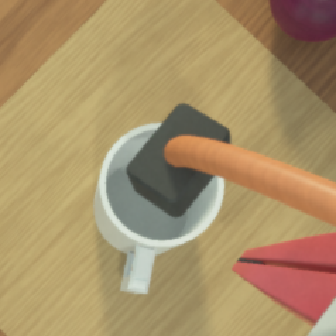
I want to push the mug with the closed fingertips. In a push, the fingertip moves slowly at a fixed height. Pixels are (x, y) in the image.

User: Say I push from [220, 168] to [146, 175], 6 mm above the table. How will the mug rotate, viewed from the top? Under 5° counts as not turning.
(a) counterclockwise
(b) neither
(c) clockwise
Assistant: a
